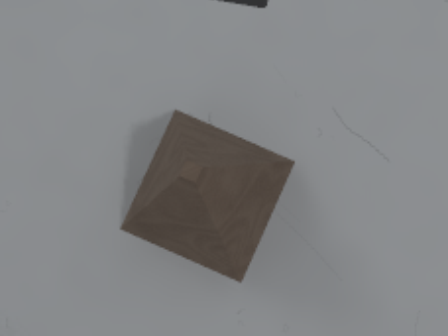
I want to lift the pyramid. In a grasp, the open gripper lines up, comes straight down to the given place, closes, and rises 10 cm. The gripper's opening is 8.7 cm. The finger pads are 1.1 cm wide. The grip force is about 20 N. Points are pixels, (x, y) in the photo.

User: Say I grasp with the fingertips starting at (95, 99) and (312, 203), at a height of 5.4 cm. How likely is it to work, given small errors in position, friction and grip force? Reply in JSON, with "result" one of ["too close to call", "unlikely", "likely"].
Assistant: {"result": "likely"}
